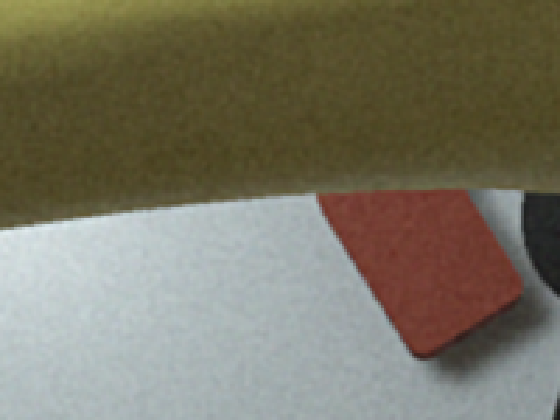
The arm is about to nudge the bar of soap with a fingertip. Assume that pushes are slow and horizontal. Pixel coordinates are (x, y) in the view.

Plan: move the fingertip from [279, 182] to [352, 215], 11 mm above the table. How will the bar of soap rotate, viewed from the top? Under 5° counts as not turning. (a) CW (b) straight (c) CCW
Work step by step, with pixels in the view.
In the view, it goes mostly right.
The center of mass is at [419, 245].
The push's line passes through the center of mass.
Pushing right, through the center of mass, slides it with almost no turn.
Answer: b
